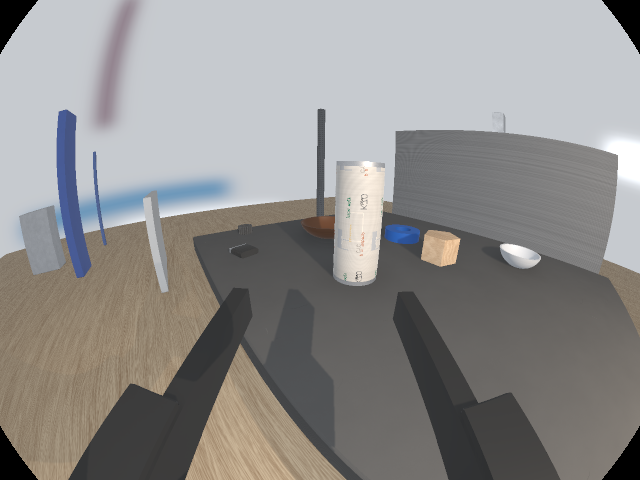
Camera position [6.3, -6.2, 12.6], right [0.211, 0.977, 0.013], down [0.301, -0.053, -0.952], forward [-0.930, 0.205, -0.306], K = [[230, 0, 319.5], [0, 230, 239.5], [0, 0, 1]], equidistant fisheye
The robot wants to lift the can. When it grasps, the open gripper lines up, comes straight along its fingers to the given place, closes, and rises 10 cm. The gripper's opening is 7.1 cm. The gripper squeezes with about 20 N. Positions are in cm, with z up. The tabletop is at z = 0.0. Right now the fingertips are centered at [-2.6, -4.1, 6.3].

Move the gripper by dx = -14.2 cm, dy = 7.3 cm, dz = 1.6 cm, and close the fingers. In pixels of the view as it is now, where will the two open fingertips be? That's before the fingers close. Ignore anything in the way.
[327, 211] and [390, 213]

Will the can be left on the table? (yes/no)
no
